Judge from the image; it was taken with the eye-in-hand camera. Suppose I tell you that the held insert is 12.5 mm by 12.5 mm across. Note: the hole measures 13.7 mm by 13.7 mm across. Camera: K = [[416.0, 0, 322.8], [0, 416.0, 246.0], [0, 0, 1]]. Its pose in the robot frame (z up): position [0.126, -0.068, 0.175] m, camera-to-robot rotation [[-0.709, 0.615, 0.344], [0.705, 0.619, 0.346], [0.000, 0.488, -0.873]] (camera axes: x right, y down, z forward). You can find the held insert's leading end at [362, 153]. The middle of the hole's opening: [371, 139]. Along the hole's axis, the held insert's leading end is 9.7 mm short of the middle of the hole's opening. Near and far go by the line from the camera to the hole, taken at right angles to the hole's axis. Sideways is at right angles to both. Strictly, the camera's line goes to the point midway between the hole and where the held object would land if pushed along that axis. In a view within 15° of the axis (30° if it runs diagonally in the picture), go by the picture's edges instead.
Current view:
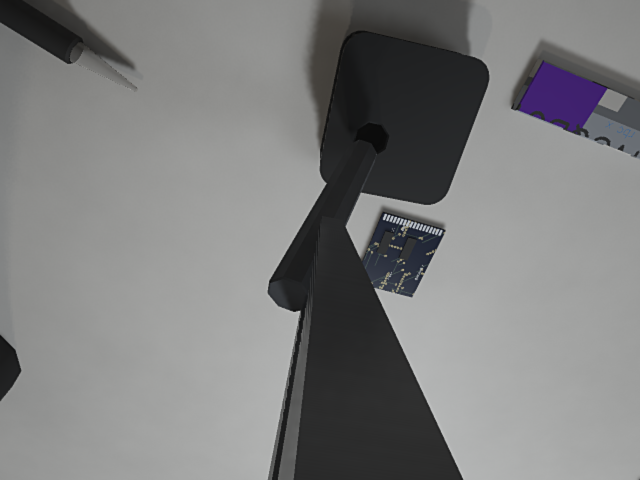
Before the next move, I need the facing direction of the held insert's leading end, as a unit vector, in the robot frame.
[-0.33, 0.09, -0.94]

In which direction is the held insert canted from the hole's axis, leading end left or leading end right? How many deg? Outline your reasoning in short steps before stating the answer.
Leading end at [362, 153]
50 mm back along its center line: [329, 217]
If it were straight, that would be at [374, 198]
The difference has a component of 50.0 px left
At about 2.98 px/mm, that's 50.0 / 2.98 = 16.8 mm
Its rear end leans asin(16.8 / 50) = 20° that way, so its leading end points right
Answer: Right, 20°

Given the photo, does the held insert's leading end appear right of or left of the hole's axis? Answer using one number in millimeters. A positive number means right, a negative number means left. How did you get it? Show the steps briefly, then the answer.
Leading end at [362, 153], hole at [371, 139]
Gap along the axis ≈ 9.7 mm
Pushed straight in, it lands at [360, 147]
Its miss has a component of 12.9 px left
Scale that way ≈ 2.25 px/mm
Offset = 12.9 / 2.25 = 5.7 mm
Answer: -5.7

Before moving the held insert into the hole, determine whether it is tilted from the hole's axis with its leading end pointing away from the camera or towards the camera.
Towards

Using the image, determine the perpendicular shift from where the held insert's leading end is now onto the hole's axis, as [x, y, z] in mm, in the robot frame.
[-6.0, 0.7, 0.0]

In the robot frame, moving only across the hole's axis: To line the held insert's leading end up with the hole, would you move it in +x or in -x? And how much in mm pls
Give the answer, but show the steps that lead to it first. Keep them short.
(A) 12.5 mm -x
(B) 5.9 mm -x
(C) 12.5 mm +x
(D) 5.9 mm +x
Move right ≈ 5.7 mm, along [-0.91, 0.41, 0.00]
Move away from the camera ≈ -1.8 mm, along [0.41, 0.91, 0.00]
x: 5.7 × -0.91 + -1.8 × 0.41 = -5.9 mm
Answer: B

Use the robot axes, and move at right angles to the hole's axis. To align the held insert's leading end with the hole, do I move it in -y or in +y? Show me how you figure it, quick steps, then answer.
Move right ≈ 5.7 mm, along [-0.91, 0.41, 0.00]
Move away from the camera ≈ -1.8 mm, along [0.41, 0.91, 0.00]
y: 5.7 × 0.41 + -1.8 × 0.91 = 0.7 mm
Answer: +y

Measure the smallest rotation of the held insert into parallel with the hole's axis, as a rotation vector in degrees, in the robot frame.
[-5, -19, 0]

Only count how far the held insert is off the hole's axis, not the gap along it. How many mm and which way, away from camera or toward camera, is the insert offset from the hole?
1.8 mm away from the camera.

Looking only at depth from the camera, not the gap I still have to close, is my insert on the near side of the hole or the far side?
It's on the far side.
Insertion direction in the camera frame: [0.00, -0.49, 0.87]
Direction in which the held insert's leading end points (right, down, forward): [0.30, -0.60, 0.74]
